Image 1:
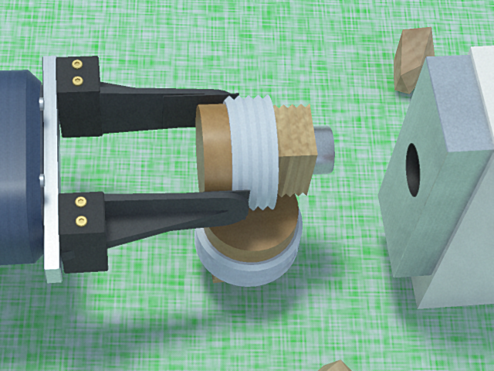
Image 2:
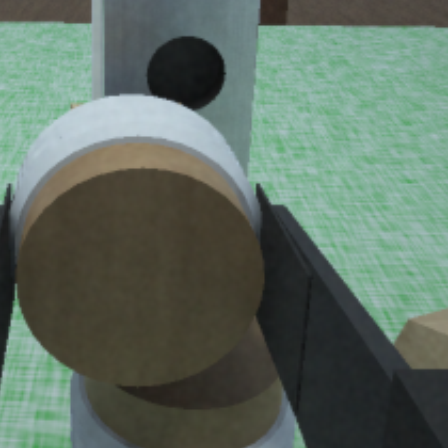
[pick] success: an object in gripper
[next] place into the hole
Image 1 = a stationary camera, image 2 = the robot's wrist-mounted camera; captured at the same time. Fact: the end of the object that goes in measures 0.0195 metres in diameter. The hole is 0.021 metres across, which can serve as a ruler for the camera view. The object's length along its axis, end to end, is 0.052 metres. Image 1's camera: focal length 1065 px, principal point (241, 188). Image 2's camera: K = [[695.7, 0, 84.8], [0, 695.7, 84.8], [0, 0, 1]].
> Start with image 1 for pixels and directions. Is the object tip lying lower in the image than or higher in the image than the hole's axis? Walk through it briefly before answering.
Leading end at (330, 149), hole at (412, 170)
Gap along the axis ≈ 28.2 mm
Pushed straight in, it lands at (398, 145)
Its miss has a component of 24.8 px up in the image
Scale that way ≈ 2.54 px/mm
Offset = 24.8 / 2.54 = 9.8 mm
=> higher

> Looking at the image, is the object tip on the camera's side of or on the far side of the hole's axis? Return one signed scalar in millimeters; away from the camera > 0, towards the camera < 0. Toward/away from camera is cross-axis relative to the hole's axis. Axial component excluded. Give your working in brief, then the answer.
Image 1: leading end at (330, 149), hole at (412, 170)
Image 2: leading end at (122, 157), hole at (186, 74)
Let g be the gap along the axis, d the offset away from image 1's camera, and s the offset downward in image 1
s ≈ -9.8 mm
In image 1 it looks 32.2 mm out along the axis: 0.97 g + 0.26 d = 32.2
In image 2 it looks -21.4 mm across the axis (right is positive): -0.85 d + 0.53 s = -21.4
Solving: g = 28.1 mm, d = 19.1 mm
=> 19.1

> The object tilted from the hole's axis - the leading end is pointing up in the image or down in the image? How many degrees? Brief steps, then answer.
Leading end at (330, 149)
50 mm back along its center line: (205, 155)
If it were straight, that would be at (205, 156)
The difference has a component of 1.3 px up in the image
At about 2.54 px/mm, that's 1.3 / 2.54 = 0.5 mm
Its back end leans asin(0.5 / 50) = 1° that way, so its leading end points down in the image
=> 1° down

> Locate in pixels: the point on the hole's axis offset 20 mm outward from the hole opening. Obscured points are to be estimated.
(361, 172)

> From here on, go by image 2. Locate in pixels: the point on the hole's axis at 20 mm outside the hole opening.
(198, 98)

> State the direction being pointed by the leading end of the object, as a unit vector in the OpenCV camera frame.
[0.00, -0.28, 0.96]

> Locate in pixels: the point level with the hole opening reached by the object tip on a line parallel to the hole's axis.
(117, 115)
